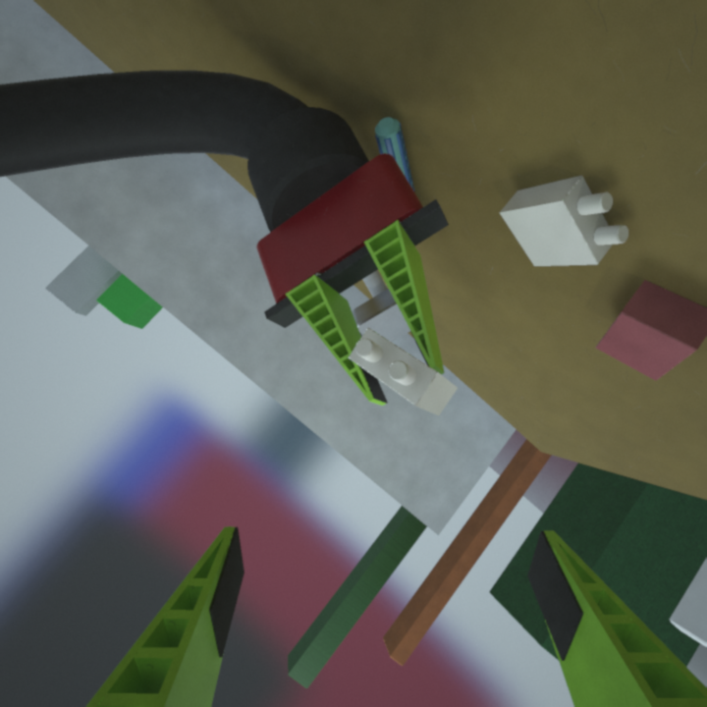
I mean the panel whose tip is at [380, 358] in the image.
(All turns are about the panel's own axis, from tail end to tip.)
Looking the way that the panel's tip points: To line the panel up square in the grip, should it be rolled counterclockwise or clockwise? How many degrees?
Counterclockwise, 29°

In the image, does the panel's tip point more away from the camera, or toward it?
Toward
